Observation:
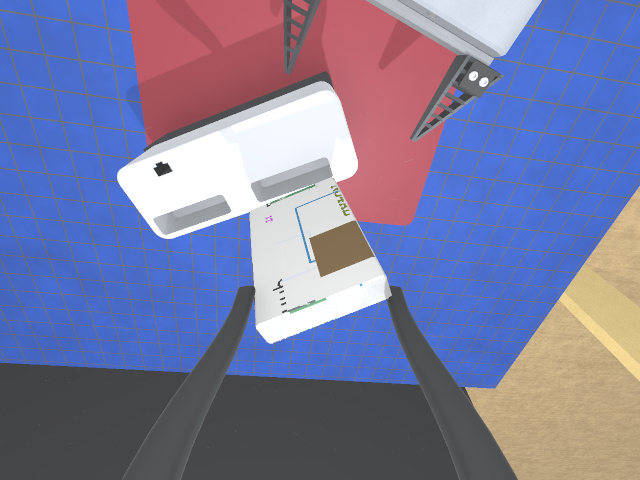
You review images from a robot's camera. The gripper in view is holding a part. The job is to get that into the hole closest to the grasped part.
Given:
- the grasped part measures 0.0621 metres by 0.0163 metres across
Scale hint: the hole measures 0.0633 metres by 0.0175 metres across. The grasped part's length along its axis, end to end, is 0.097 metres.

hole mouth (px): (291, 180)
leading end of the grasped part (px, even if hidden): (294, 203)
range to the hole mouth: 25.2 cm
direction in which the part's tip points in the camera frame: [-0.20, -0.60, 0.78]
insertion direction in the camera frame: [-0.05, -0.53, 0.85]
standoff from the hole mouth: 33.8 mm
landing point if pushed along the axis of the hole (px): (295, 184)
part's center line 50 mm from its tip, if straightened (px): (292, 241)
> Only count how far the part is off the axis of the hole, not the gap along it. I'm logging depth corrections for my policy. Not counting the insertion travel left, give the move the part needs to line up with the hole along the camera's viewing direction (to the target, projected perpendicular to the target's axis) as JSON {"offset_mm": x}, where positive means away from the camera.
{"offset_mm": -3.0}
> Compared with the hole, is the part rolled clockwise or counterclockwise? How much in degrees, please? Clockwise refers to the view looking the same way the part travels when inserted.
0 degrees
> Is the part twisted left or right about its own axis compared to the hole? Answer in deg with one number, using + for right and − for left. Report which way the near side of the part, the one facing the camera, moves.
0
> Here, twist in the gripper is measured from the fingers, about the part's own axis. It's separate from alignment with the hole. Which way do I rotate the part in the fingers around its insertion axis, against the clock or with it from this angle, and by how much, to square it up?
With the clock, 19°
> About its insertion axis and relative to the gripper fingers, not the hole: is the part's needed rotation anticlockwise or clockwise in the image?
clockwise
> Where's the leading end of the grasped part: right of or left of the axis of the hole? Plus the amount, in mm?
right, 3.3 mm
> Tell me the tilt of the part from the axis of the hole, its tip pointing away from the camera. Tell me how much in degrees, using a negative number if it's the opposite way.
-5
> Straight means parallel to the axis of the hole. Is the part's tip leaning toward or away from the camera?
It's leaning toward the camera.
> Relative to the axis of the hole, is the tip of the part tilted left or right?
left
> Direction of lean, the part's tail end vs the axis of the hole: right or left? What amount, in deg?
right, 10 degrees
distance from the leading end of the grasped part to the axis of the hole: 4.5 mm
